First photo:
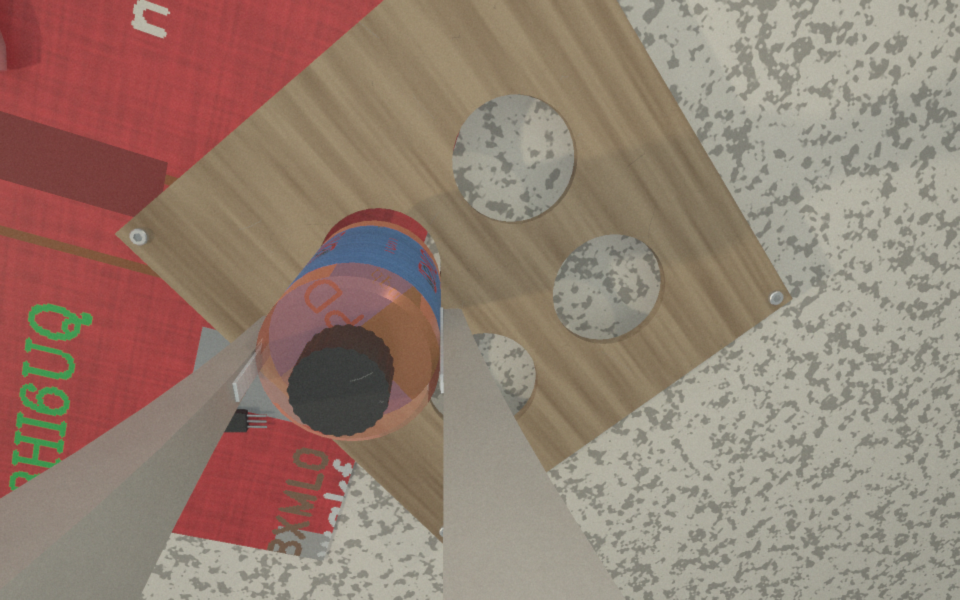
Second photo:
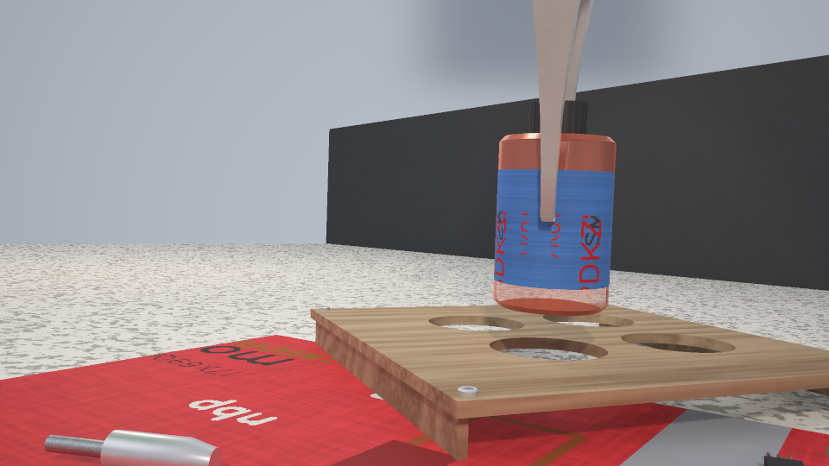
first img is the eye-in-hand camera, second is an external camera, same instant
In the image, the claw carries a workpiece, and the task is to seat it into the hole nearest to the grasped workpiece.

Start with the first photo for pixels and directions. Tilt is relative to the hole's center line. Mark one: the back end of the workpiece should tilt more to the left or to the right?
right

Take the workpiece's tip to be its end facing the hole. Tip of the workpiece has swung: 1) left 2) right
2

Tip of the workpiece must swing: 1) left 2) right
1
